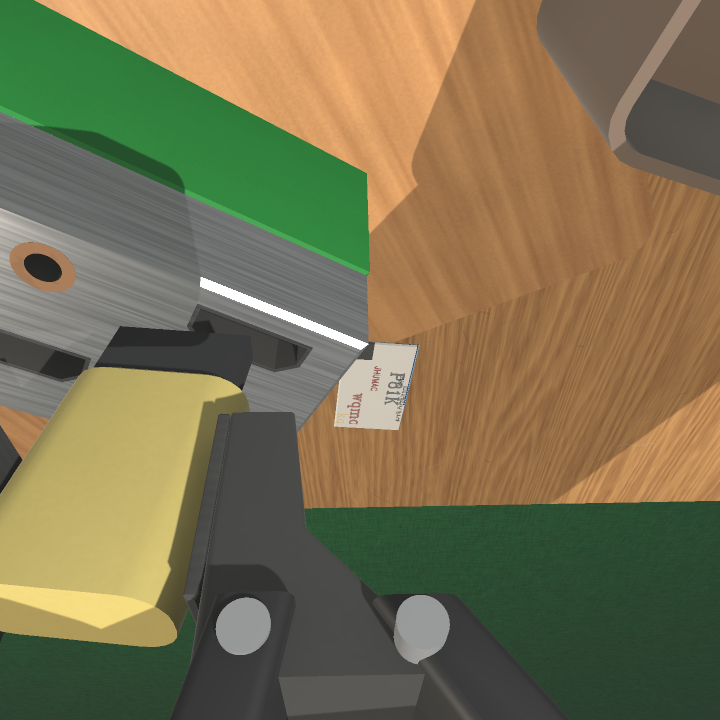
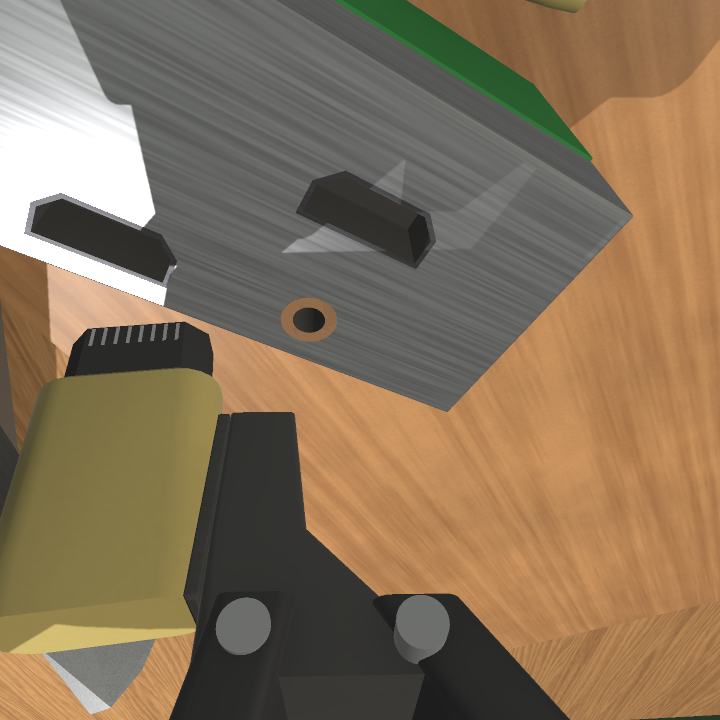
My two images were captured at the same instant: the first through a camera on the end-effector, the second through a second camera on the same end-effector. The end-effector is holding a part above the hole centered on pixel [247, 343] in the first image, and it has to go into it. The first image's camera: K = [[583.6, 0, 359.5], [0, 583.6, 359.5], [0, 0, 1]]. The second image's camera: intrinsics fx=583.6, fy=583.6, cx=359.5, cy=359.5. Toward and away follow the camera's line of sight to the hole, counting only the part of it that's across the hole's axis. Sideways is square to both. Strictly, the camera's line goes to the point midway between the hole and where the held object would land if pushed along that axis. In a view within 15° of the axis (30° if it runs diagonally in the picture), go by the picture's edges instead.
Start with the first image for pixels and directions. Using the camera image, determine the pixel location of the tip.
(189, 348)
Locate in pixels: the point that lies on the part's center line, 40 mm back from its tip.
(76, 585)
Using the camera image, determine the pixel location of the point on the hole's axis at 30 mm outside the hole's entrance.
(222, 480)
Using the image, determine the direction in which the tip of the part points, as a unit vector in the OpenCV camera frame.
[0.09, -0.65, 0.75]
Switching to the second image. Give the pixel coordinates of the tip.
(143, 341)
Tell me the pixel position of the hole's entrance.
(105, 238)
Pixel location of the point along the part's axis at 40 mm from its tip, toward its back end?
(102, 596)
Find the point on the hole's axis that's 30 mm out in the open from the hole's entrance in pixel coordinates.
(36, 367)
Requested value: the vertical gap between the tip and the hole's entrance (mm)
13 mm
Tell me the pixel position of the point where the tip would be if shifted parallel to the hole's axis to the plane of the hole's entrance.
(160, 294)
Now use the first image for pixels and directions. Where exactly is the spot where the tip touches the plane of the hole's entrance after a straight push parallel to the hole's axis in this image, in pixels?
(203, 297)
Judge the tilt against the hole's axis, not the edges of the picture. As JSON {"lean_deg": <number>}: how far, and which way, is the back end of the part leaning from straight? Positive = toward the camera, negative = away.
{"lean_deg": 3}
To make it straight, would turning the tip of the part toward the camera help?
Yes
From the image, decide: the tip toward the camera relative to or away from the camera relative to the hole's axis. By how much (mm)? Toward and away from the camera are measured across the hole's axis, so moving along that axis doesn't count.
toward, 9 mm
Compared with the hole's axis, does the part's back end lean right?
no
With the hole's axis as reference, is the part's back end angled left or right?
left
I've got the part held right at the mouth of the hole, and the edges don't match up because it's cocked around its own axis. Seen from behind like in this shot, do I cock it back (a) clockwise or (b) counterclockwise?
a
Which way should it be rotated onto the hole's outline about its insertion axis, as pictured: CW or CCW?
CW
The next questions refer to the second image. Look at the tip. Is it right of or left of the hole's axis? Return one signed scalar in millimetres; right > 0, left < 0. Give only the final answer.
11
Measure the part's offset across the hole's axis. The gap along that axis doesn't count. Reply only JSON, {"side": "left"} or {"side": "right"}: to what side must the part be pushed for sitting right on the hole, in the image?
{"side": "left"}
